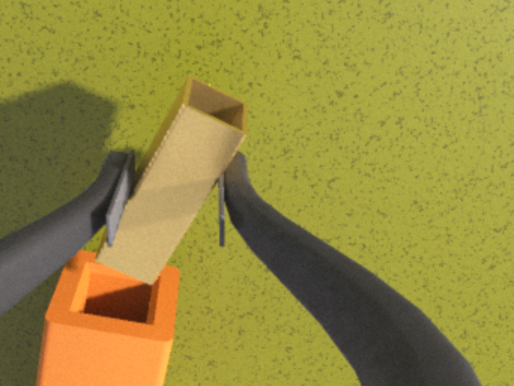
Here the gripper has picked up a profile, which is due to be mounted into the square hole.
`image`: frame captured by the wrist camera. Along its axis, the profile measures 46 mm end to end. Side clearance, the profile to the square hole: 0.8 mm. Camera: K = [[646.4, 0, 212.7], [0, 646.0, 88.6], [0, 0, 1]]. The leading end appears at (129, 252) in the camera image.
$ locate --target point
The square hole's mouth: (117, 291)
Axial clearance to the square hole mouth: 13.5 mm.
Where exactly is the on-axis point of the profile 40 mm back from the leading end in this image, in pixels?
(204, 124)

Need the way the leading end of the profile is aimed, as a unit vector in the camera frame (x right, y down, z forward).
[-0.46, 0.79, 0.40]

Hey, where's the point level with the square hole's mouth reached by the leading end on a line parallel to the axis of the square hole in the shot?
(120, 298)

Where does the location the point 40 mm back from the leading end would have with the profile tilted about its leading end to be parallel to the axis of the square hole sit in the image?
(157, 99)

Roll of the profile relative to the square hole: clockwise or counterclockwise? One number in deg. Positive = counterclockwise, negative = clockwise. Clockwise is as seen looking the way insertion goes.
0.0

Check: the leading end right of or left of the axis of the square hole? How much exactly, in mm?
Right, 1.0 mm

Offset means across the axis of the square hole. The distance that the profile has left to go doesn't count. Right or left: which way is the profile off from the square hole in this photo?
It's off to the right.

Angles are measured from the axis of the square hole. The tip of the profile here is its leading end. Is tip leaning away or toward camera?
away

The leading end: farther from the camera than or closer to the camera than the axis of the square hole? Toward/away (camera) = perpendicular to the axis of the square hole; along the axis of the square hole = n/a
Closer

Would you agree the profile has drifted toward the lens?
Yes
